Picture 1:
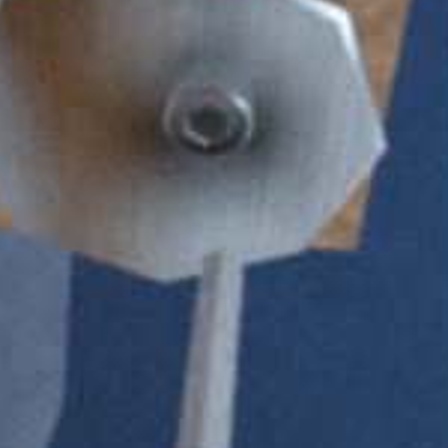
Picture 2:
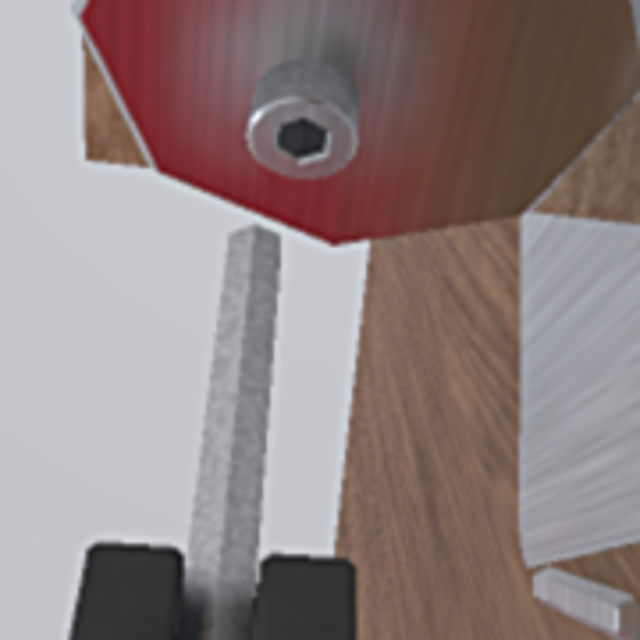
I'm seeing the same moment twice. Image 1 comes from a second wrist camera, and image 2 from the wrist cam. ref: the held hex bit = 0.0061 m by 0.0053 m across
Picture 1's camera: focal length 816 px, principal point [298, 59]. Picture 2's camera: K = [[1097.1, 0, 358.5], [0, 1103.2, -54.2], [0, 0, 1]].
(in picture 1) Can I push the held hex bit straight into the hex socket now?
No. Swing the held hex bit's rear end 2.1° to the right, pivoting on its leading end. Turn it 4.2° clockwise, as seen from its rear end. Move the held hex bit 4 mm to the left and 6 mm nearer to the camera. Then slide it straight in.
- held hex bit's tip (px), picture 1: [223, 261]
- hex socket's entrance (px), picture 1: [208, 125]
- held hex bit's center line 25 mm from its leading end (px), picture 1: [205, 433]
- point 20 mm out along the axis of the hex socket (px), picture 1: [199, 218]
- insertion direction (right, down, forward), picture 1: [-0.03, -0.56, 0.83]
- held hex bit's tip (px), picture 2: [255, 241]
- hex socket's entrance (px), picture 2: [302, 141]
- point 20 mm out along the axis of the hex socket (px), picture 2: [286, 271]
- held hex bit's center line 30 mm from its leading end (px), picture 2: [225, 533]
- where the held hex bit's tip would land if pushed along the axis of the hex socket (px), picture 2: [276, 100]
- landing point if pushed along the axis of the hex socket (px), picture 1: [229, 156]
